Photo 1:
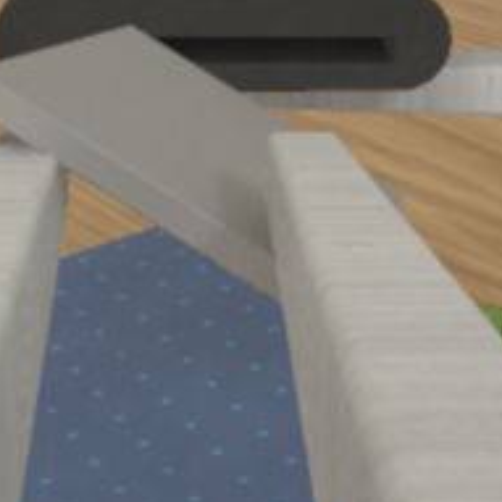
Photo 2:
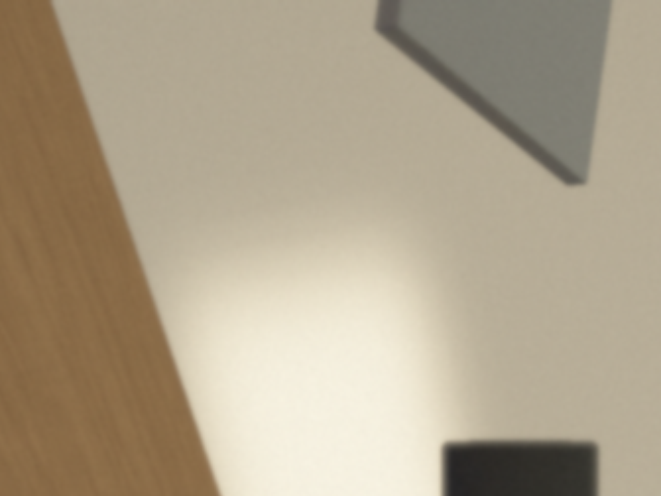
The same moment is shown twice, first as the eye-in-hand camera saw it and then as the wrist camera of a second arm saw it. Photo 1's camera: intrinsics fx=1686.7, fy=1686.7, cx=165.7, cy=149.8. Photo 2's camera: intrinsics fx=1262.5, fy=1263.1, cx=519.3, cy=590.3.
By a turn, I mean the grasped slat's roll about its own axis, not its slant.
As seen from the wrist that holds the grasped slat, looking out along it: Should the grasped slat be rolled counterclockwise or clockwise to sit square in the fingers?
counterclockwise

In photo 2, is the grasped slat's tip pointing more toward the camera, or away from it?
toward

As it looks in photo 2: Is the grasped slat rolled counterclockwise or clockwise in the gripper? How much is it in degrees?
counterclockwise, 31 deg
